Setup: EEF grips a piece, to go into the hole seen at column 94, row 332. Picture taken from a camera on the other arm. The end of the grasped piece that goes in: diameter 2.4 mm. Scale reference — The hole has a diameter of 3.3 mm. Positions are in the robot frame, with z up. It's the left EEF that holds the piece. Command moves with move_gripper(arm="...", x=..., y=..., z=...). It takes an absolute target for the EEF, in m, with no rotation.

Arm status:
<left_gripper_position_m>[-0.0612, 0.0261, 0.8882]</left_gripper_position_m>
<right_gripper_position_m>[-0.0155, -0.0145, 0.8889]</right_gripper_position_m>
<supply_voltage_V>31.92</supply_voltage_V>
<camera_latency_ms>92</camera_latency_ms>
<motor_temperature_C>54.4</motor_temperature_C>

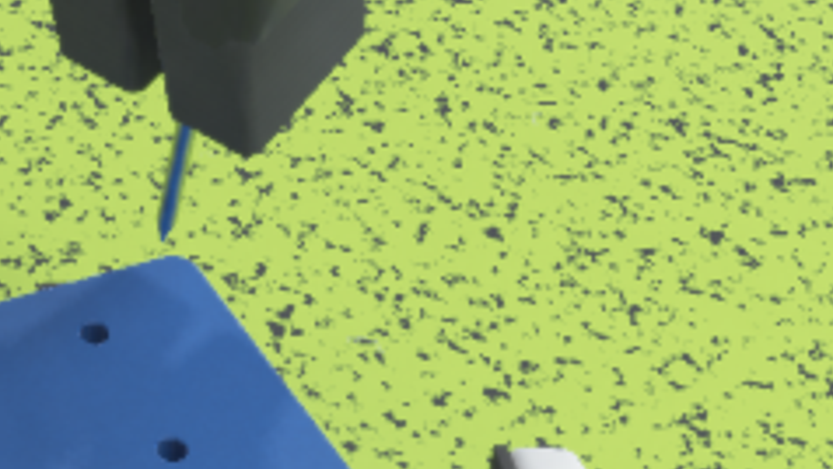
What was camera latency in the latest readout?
92 ms
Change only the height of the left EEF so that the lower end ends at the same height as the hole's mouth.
move_gripper(arm="left", x=-0.0612, y=0.0261, z=0.8815)
